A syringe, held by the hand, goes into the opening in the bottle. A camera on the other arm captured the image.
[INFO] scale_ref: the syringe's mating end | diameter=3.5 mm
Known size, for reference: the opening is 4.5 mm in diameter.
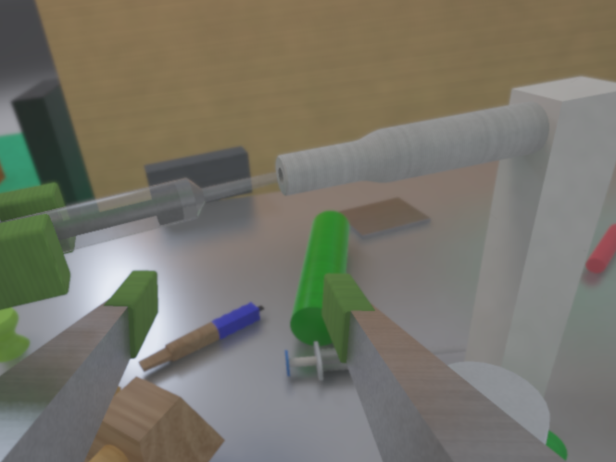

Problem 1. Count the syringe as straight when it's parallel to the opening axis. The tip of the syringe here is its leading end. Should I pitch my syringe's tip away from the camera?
No.
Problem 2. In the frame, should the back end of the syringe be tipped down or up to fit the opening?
up
